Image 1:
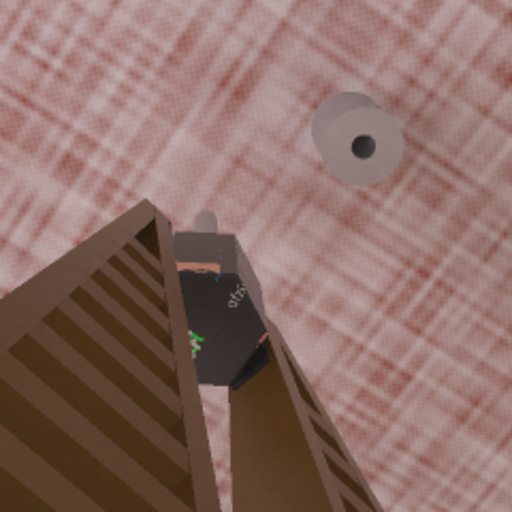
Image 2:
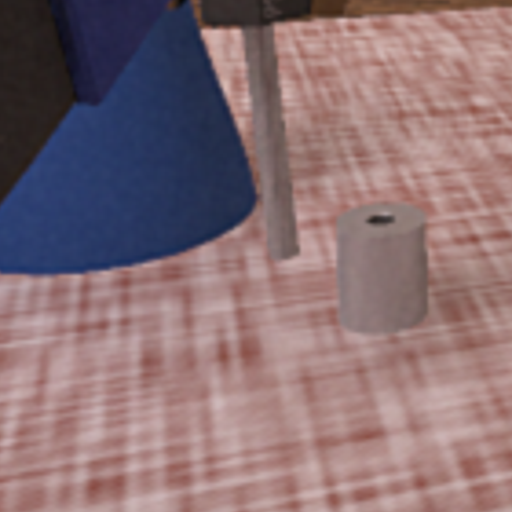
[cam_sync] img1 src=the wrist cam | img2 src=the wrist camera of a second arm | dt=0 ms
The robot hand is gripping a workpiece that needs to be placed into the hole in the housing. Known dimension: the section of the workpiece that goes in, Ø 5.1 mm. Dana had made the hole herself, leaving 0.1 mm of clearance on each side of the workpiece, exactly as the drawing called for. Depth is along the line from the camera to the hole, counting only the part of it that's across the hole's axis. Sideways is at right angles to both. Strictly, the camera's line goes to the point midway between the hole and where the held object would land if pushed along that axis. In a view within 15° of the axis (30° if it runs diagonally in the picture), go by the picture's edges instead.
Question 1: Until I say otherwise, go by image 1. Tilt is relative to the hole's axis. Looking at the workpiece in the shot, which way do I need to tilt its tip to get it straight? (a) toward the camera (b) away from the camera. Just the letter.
a
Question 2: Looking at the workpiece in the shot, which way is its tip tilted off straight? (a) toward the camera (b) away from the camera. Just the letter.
b
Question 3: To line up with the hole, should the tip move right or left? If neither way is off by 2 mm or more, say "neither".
right
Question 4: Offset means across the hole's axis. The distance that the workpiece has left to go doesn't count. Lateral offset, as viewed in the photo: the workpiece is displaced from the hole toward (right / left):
Left
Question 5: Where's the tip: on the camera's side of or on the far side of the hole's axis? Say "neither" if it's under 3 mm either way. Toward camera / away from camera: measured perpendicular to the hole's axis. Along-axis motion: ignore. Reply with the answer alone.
neither
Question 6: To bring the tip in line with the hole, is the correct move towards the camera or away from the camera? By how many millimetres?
0.0 mm
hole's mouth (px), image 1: (363, 147)
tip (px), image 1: (205, 221)
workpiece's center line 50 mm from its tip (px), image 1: (201, 294)
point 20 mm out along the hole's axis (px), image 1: (382, 170)
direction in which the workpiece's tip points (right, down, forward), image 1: [0.01, -0.20, 0.98]
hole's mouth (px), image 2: (381, 219)
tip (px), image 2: (284, 254)
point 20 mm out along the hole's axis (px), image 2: (379, 124)
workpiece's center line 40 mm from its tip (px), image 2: (257, 30)
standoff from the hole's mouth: 8.6 mm
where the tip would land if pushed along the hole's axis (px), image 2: (286, 301)
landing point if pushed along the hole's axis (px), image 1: (205, 210)
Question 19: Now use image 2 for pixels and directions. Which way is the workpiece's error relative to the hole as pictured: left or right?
Left
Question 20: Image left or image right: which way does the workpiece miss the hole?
Image left
